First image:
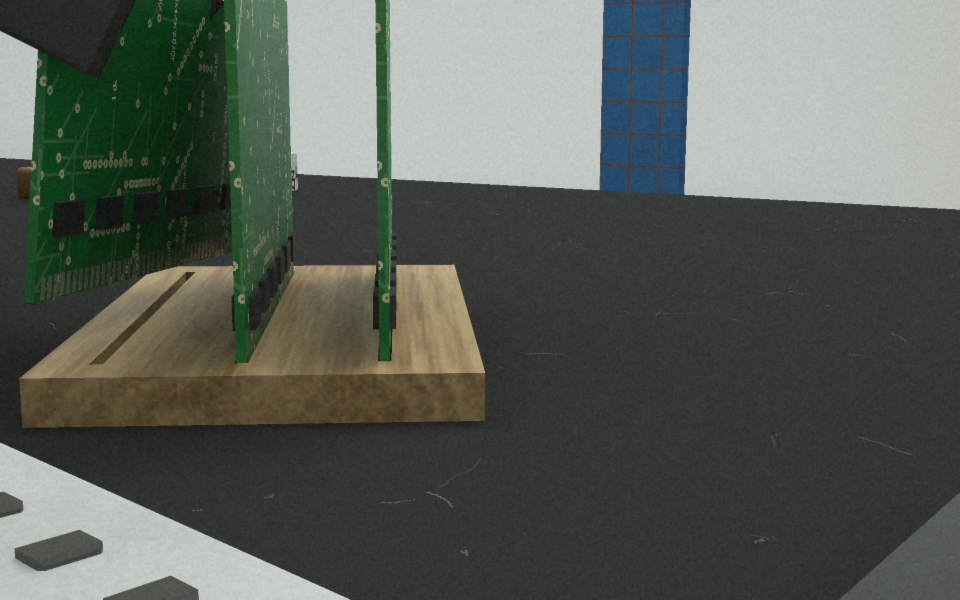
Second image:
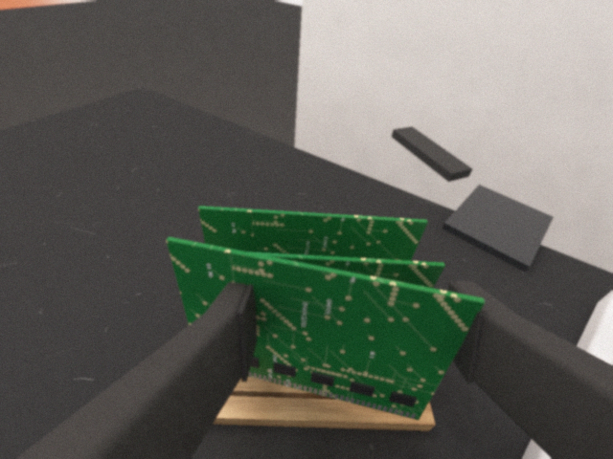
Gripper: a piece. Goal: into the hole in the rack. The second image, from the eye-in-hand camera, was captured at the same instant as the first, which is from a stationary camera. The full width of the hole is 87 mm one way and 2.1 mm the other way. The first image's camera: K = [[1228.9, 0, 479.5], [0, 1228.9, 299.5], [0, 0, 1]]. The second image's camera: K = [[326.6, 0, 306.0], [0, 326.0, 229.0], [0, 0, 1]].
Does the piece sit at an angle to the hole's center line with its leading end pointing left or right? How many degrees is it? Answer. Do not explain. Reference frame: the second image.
2° right

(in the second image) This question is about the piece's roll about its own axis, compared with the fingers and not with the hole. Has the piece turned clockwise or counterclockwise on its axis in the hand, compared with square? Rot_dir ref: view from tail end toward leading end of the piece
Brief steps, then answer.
Across its leading end, its midline runs from (204, 363) to (412, 417)
Square in the fingers, that would run from (195, 385) to (409, 392)
So it's rolled about 13° clockwise
Final answer: Clockwise

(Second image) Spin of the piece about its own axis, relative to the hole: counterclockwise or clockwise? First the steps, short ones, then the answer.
Across its leading end, its midline runs from (204, 363) to (412, 417)
Matched to the hole, that would run from (195, 386) to (409, 391)
So it's rolled about 13° clockwise
Final answer: Clockwise

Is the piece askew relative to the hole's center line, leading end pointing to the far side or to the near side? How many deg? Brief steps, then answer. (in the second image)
If it were straight, the piece would be seen about 21° from end-on
It's seen about 27° from end-on
Its tail end leans 27 - 21 = 6° to the far side, so its leading end points to the near side
Final answer: 6° to the near side
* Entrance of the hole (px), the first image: (152, 309)
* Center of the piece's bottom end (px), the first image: (150, 272)
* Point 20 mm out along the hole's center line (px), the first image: (147, 202)
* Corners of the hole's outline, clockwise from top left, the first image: (91, 362), (184, 273), (194, 273), (105, 362)
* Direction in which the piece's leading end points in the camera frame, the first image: [-0.11, 0.98, 0.15]
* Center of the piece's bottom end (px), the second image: (303, 389)
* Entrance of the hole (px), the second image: (302, 395)
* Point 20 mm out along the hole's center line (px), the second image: (306, 374)
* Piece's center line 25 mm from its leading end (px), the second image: (306, 351)
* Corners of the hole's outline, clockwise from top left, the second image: (197, 389), (405, 396), (406, 402), (196, 394)
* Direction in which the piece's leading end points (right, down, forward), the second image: [-0.05, 0.80, 0.60]
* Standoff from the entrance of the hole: 7.0 mm
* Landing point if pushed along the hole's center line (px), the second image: (302, 395)
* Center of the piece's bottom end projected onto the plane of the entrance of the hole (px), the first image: (151, 309)

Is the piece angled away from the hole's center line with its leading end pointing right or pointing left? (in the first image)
Left

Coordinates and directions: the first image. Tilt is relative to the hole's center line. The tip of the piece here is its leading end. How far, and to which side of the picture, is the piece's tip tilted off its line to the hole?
6° to the left

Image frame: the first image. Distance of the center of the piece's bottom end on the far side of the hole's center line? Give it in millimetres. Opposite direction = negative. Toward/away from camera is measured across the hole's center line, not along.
0.2

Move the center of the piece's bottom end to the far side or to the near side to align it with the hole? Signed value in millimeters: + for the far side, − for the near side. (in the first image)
-0.2
